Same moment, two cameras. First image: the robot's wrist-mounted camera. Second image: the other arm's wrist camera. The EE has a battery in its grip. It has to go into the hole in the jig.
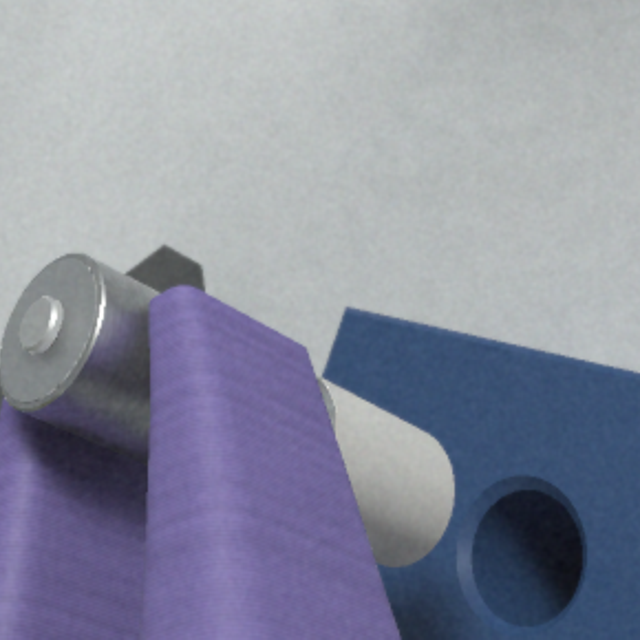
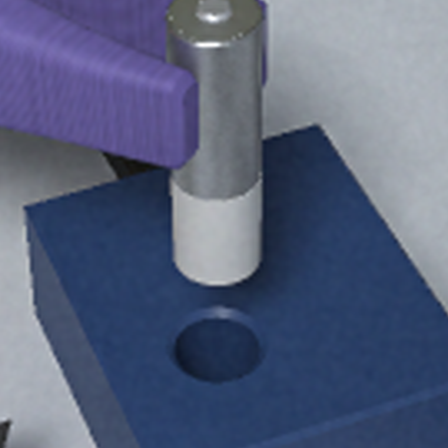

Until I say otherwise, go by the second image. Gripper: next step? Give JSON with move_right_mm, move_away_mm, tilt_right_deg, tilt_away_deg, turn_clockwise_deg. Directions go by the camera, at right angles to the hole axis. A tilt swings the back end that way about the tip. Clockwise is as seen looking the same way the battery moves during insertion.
{"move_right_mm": -0.1, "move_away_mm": -0.1, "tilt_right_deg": 1, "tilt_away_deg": 0, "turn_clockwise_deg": 0}
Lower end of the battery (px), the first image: [401, 496]
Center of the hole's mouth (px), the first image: [518, 553]
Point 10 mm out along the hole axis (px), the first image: [467, 527]
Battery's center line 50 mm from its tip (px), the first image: [46, 327]
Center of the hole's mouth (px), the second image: [217, 344]
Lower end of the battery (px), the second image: [217, 255]
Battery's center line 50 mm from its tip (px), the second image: [214, 13]
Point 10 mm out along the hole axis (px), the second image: [217, 305]
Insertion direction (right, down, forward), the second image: [0.04, 0.70, 0.72]
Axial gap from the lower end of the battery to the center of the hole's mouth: 22 mm
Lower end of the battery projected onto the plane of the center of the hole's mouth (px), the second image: [217, 343]
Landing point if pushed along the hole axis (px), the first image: [517, 553]
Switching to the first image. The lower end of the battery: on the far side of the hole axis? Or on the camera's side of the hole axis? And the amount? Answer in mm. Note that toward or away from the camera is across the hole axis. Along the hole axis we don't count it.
0 mm
